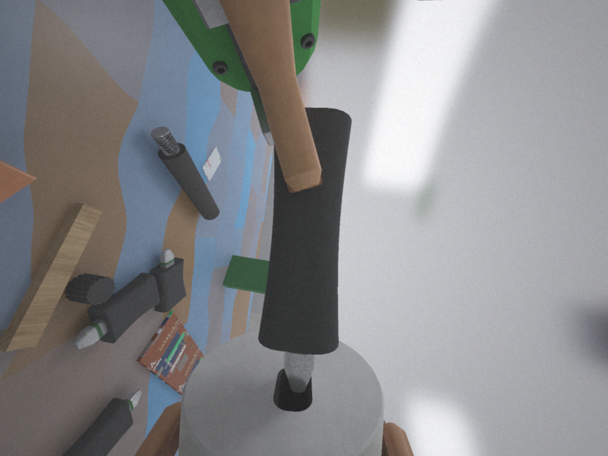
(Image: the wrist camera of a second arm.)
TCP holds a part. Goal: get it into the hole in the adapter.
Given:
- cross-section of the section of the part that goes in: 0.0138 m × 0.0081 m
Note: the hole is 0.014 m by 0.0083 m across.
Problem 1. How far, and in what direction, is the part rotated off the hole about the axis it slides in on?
4.2 degrees clockwise
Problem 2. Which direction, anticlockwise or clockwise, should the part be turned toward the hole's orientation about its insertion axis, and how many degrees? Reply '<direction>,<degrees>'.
anticlockwise,4.2
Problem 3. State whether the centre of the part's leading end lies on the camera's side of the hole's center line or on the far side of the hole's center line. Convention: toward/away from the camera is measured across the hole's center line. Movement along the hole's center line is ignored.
Far side
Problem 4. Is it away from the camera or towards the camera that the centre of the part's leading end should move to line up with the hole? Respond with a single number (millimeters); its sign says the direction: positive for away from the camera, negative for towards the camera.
-0.8
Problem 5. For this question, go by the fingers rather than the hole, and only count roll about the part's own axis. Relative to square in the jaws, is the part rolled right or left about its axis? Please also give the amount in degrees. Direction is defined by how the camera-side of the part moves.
Left, 5.1°
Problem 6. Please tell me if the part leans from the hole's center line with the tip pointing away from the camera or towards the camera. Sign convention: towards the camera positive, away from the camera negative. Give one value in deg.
1.4
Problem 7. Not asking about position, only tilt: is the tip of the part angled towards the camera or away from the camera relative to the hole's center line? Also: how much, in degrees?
Towards, 1.4°
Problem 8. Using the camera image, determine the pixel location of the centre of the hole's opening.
(293, 386)
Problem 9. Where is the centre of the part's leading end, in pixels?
(298, 383)
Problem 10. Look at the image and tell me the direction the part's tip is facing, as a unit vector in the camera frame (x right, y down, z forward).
[-0.06, 1.00, -0.03]
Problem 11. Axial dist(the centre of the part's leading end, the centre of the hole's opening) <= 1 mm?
Yes
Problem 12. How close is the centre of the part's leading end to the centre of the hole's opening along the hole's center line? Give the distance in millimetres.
0.2 mm
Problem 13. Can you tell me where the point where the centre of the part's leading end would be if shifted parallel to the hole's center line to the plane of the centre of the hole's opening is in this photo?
(298, 384)
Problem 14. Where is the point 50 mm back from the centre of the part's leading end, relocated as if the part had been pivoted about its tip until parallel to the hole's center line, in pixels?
(310, 196)
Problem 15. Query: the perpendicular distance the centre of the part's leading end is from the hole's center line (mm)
1.5 mm
